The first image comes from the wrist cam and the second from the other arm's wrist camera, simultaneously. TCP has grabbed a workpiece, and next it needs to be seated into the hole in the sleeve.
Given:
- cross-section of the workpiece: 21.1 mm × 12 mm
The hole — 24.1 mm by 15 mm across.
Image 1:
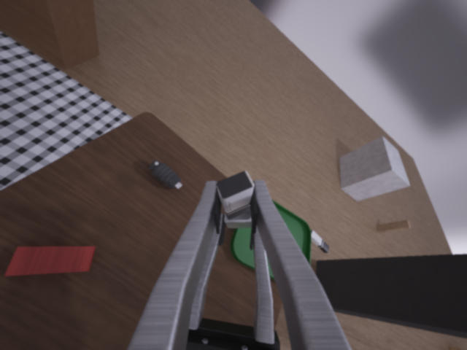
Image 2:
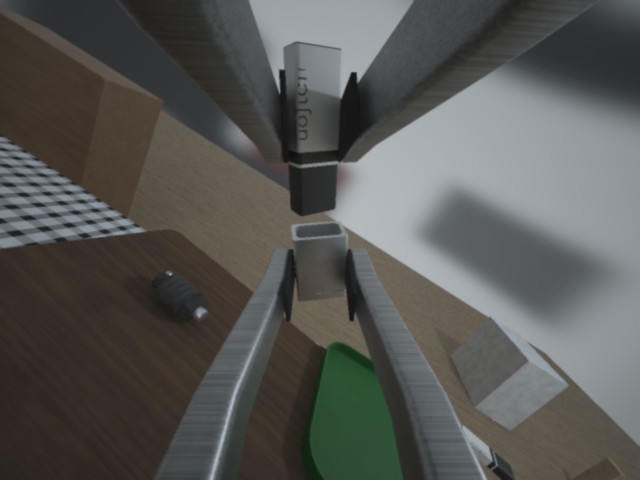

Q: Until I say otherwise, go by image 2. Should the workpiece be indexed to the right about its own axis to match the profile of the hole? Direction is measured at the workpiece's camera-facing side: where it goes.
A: no

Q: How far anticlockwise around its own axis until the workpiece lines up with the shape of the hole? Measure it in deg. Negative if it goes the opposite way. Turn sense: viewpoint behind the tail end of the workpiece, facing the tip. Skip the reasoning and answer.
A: -23

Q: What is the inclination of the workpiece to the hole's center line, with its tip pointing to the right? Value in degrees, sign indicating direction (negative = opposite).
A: -2

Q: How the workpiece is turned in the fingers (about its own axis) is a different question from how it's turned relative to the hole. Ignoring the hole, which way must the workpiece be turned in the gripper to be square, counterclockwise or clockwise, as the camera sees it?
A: It must be turned clockwise in the gripper.
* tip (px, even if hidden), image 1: (235, 210)
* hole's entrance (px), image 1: (238, 212)
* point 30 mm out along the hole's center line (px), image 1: (237, 204)
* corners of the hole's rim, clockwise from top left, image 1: (226, 205), (250, 204), (251, 219), (226, 220)
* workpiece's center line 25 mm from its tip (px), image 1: (235, 202)
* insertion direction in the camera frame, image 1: [0.05, 0.42, 0.91]
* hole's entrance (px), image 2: (318, 230)
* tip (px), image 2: (313, 209)
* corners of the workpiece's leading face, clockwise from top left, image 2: (290, 209), (324, 202), (335, 209), (300, 216)
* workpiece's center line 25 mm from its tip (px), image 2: (313, 157)
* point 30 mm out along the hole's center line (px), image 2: (316, 173)
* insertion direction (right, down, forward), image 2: [0.02, 0.88, 0.47]
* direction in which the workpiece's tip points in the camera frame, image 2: [-0.01, 0.88, 0.47]
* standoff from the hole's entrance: 12.2 mm
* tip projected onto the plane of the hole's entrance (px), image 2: (314, 231)
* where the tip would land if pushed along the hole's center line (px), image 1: (236, 213)

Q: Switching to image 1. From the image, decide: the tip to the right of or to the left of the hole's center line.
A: left

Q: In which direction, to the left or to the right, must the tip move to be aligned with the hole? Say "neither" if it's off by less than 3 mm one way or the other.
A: neither
